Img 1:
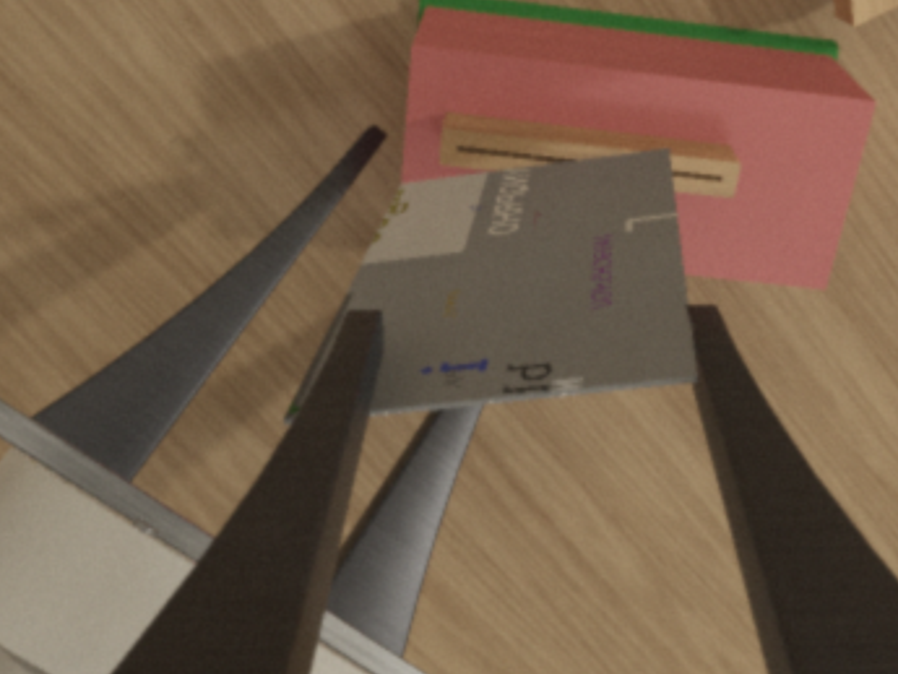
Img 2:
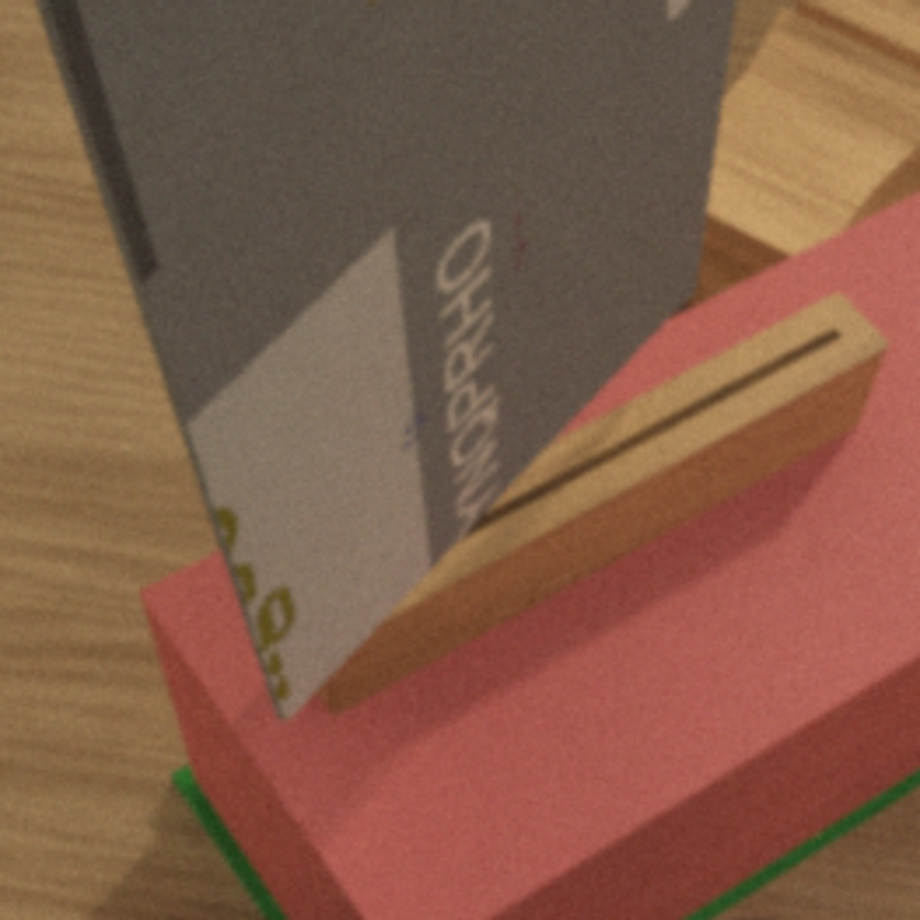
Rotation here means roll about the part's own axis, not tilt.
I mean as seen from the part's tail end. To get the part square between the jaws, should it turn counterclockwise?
No
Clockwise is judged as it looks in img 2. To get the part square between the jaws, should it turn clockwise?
Yes
